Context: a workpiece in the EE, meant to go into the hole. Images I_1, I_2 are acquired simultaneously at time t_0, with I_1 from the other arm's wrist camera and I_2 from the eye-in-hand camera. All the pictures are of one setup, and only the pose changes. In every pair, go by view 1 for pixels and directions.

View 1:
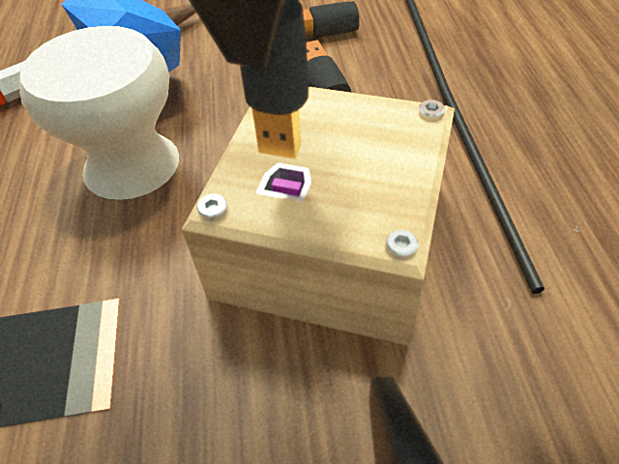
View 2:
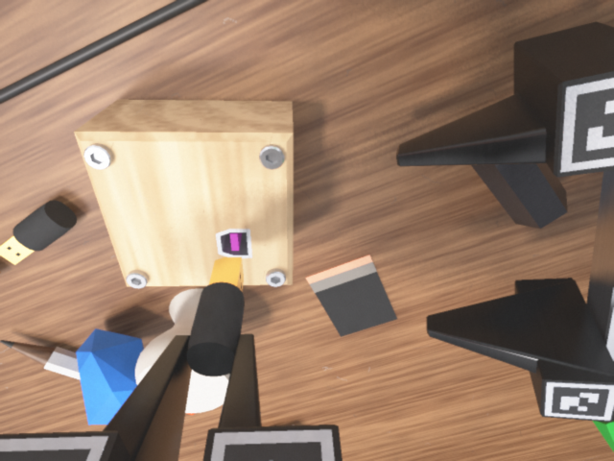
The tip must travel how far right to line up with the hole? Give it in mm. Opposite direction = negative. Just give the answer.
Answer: 0.0

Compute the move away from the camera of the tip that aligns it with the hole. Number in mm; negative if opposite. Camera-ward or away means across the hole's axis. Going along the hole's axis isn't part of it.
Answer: 0.0
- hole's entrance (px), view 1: (286, 181)

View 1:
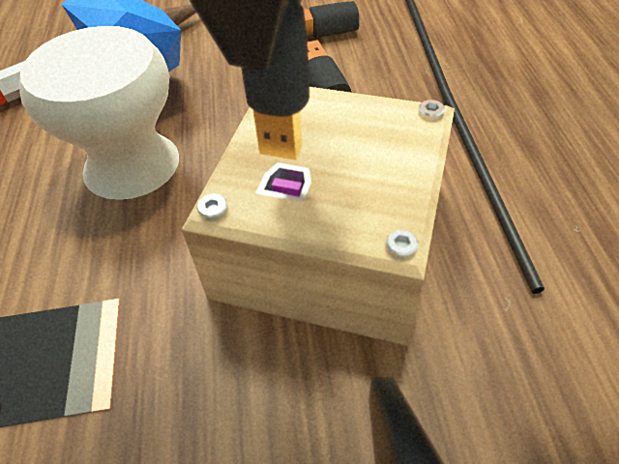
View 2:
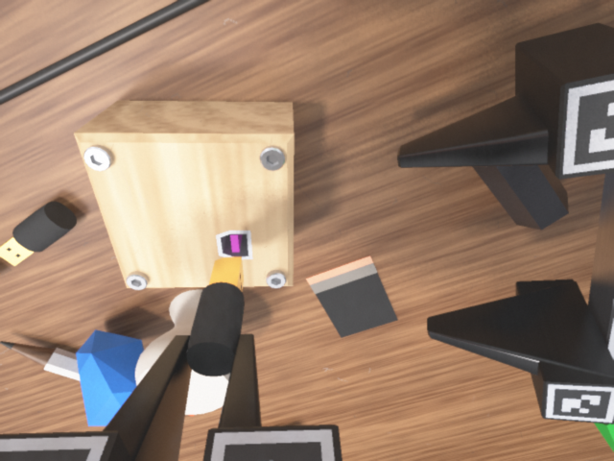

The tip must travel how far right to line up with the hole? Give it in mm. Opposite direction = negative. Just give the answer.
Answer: -0.1

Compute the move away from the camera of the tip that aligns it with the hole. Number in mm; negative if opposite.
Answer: -0.1
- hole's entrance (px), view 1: (286, 181)

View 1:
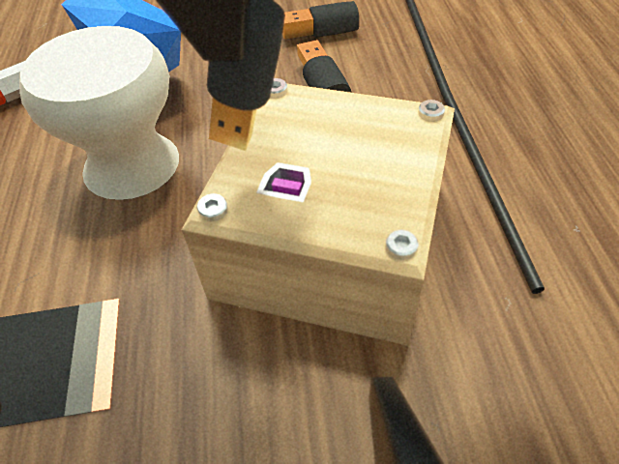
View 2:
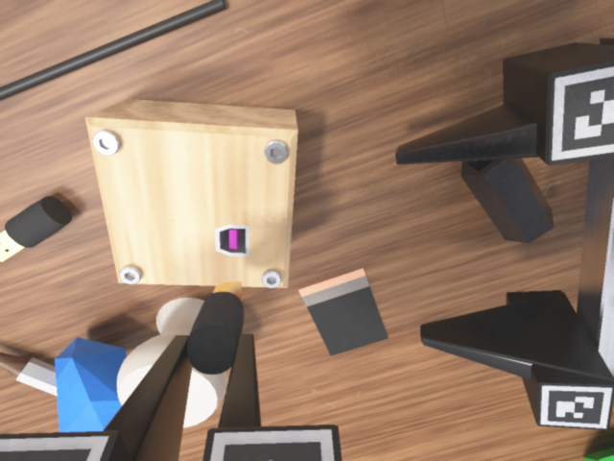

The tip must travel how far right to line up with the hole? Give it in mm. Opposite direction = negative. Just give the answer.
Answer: 10.0

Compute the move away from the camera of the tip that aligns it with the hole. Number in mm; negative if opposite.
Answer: -4.5
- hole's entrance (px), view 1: (286, 181)

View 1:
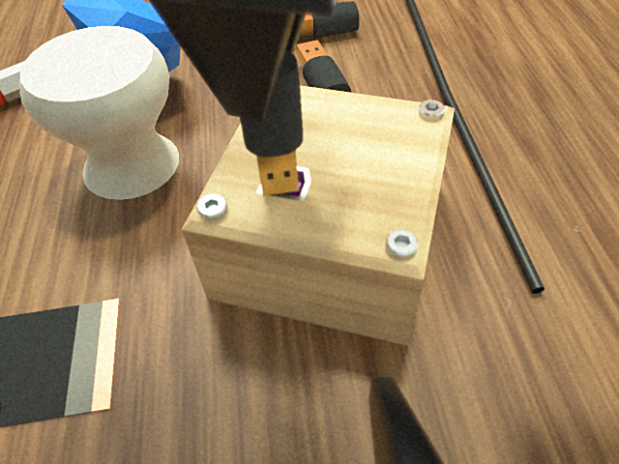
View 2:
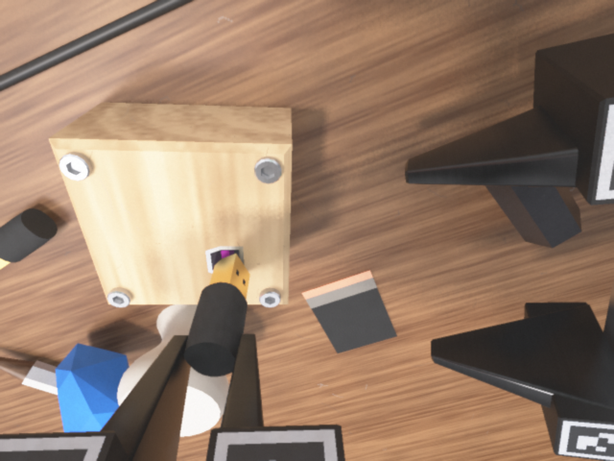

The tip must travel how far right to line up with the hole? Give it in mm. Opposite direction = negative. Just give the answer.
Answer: 1.7

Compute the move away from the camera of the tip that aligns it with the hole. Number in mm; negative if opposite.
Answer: 1.1
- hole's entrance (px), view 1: (286, 181)
